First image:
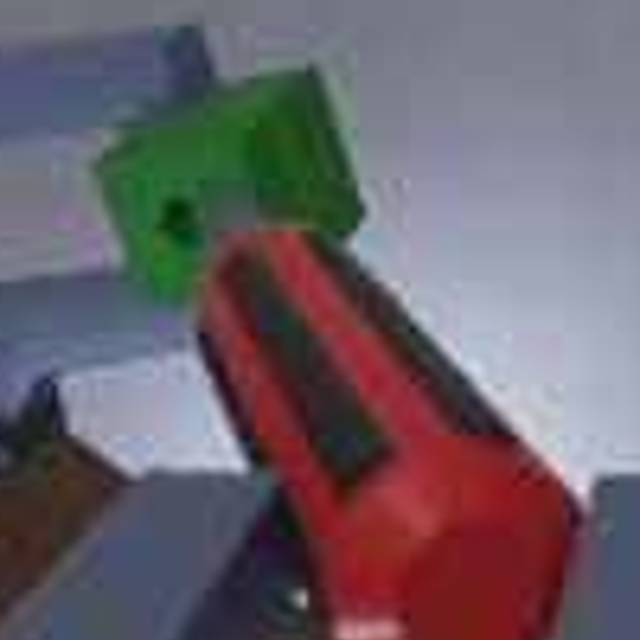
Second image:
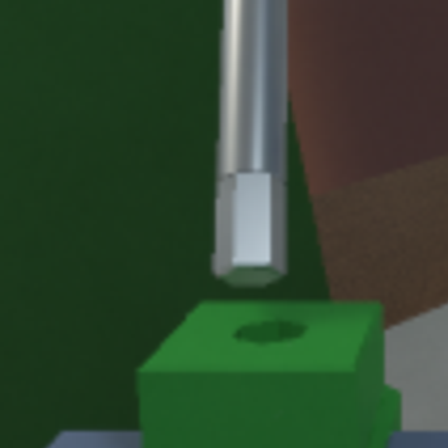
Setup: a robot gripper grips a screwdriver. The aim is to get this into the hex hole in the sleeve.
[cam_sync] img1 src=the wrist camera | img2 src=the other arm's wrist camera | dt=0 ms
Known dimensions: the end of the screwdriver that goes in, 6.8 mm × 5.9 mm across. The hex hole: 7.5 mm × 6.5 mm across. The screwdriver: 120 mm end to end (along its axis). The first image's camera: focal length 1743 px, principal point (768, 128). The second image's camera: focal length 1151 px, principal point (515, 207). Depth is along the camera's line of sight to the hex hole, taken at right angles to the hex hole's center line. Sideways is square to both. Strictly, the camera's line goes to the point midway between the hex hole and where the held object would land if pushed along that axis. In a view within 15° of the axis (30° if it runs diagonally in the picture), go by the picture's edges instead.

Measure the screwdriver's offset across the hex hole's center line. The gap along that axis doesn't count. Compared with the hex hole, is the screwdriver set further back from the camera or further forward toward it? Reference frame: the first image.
Further forward

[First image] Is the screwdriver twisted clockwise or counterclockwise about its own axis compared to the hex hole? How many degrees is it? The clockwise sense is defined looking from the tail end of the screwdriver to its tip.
Unclear from this view: probably between 23° clockwise and 8° counterclockwise. I'd look again from closer, or from another side.

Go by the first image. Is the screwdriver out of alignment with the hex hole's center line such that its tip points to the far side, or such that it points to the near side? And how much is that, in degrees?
Far side, 32°

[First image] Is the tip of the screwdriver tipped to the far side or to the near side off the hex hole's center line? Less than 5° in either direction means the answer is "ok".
Far side
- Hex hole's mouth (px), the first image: (187, 224)
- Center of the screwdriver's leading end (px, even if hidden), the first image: (215, 201)
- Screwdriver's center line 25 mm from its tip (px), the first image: (243, 245)
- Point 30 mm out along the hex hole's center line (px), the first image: (59, 338)
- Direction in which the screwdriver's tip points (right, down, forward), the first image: [-0.41, -0.14, 0.90]
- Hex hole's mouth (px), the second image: (270, 331)
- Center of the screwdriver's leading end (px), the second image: (249, 277)
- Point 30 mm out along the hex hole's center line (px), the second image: (255, 8)
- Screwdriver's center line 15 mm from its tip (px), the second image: (252, 140)
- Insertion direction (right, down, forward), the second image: [0.00, 0.98, 0.21]
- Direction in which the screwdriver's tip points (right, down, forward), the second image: [0.06, 0.93, -0.37]
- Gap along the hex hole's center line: 3 mm
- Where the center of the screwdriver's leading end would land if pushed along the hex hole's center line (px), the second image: (250, 310)
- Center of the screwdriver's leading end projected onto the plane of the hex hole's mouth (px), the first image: (227, 190)

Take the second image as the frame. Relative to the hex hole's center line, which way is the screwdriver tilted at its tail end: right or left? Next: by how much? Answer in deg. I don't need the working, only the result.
Right, 4°

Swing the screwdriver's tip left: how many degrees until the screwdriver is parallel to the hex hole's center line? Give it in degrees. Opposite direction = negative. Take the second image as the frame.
-4
